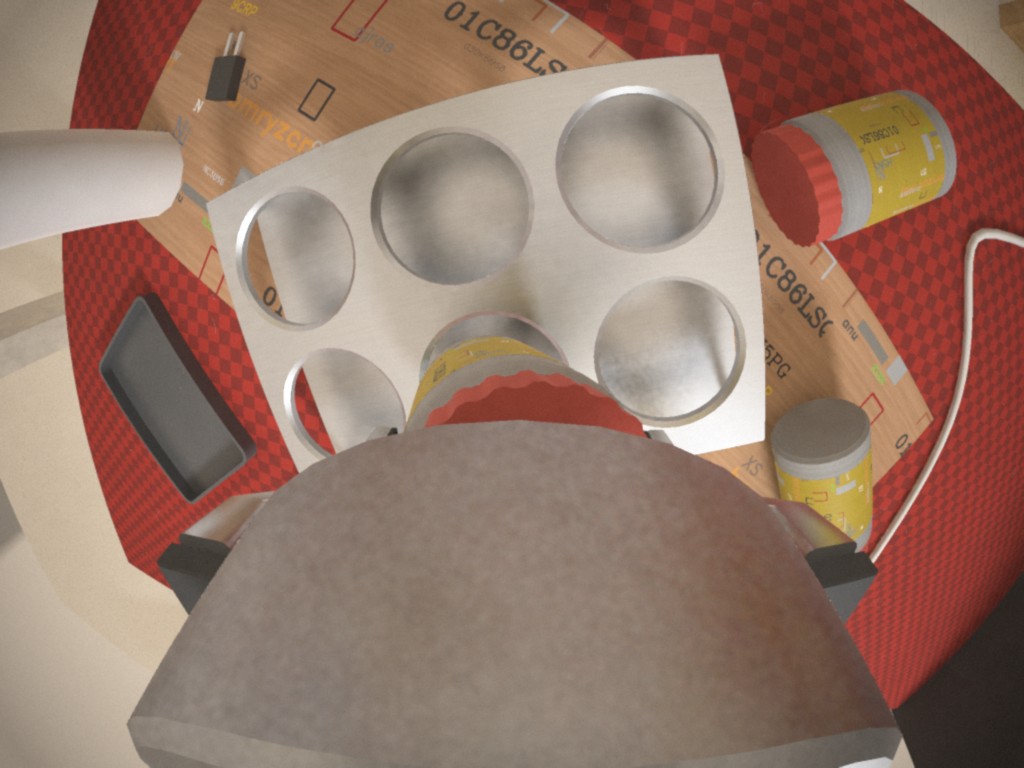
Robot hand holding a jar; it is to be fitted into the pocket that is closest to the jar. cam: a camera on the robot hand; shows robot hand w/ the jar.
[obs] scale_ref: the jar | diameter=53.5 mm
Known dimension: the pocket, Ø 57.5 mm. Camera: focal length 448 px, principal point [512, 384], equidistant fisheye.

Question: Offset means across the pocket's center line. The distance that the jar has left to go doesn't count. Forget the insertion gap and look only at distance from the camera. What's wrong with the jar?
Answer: Too far from the camera.
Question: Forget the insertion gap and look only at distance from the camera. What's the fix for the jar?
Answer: Move it toward the camera.
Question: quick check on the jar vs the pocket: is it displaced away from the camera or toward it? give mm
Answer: away from the camera, 2.0 mm
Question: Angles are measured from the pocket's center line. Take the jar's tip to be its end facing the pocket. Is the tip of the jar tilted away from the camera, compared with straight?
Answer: Yes
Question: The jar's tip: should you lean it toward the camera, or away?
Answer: toward
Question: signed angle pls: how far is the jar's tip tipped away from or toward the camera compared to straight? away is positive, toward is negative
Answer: +16°
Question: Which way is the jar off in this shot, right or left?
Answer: It's off to the right.
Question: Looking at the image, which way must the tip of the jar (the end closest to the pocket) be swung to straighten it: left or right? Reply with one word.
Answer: right
